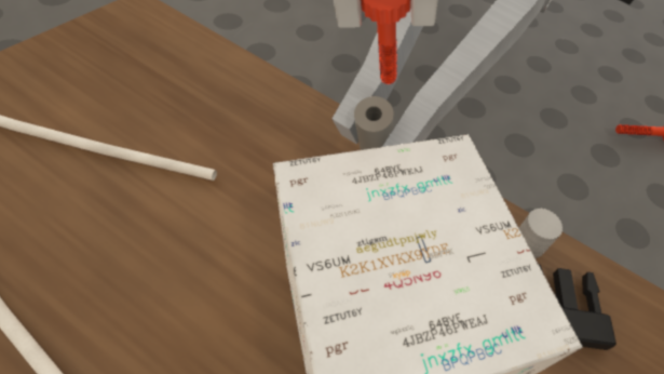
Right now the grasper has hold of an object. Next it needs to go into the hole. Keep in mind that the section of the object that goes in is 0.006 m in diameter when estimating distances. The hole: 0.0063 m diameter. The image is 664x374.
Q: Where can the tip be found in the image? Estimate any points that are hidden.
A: [388, 77]
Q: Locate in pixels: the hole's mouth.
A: [373, 113]
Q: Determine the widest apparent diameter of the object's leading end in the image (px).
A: 16 px
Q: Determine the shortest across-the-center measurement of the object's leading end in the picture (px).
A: 14 px
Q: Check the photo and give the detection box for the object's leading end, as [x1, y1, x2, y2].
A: [380, 70, 396, 84]
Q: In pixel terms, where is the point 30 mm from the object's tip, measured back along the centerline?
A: [386, 20]
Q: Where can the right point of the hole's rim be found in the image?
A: [382, 113]
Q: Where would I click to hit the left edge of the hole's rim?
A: [365, 114]
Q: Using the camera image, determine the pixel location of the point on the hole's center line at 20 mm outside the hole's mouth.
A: [371, 85]
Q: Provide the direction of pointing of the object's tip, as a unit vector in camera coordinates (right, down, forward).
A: [0.01, 0.33, 0.94]
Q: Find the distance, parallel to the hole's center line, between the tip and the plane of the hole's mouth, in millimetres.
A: 10.7 mm
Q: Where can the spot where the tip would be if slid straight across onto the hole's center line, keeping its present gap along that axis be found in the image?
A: [372, 99]
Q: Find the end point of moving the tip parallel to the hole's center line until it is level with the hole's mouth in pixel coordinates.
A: [388, 93]
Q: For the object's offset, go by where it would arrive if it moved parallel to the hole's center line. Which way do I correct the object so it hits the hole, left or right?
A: left
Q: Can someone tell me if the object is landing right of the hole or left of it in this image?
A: It's landing right of it.
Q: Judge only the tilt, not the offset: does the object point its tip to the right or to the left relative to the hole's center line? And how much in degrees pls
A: 0°
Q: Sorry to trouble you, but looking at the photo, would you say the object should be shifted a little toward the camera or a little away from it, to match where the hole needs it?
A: toward
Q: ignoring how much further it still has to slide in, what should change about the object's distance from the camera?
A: make it closer
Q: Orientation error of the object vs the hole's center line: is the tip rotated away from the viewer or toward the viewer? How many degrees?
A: 0°
